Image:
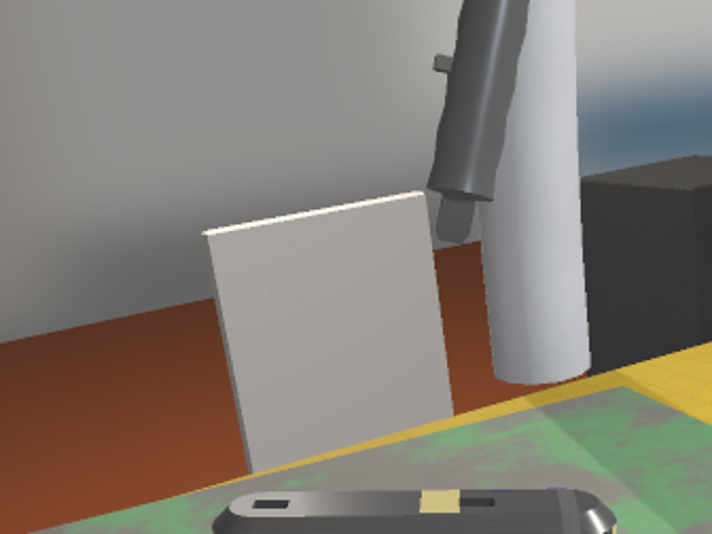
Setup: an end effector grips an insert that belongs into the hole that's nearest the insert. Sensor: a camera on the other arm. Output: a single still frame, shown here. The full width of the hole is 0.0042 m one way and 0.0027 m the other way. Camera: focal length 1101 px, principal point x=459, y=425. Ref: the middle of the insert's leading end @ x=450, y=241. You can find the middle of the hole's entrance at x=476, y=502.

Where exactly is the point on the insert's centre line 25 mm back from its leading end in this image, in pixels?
x=493, y=16
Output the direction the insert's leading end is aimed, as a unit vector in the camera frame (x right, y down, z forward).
[-0.19, 0.98, 0.08]
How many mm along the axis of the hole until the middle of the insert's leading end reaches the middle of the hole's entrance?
30.3 mm
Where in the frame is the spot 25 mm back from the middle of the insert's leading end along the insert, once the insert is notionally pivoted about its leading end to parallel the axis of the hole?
x=446, y=2
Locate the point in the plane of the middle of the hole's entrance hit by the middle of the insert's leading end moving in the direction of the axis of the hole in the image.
x=454, y=492
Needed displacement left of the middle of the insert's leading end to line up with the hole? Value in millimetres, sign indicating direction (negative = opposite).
-2.6
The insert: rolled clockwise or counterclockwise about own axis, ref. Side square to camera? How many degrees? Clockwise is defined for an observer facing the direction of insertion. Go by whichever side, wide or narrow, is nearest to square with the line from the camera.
Can't tell exactly from this view: probably between 18° clockwise and 13° counterclockwise. I'd look again from closer, or from another side.
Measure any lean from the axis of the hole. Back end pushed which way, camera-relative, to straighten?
Toward the camera.
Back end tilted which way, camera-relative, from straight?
Away from the camera.
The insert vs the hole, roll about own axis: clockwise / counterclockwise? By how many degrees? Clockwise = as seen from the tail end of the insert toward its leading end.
Hard to tell from this view: somewhere between 4° clockwise and 27° counterclockwise. A closer look or another angle would help.
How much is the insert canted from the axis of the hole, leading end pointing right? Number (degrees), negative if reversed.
-12
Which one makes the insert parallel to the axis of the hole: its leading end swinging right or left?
right
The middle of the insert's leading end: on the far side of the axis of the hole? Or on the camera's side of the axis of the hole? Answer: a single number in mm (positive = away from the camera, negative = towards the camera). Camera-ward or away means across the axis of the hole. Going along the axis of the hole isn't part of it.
3.2
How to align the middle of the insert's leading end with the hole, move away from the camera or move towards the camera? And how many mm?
towards, 3.2 mm
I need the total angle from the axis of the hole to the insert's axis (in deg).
18°
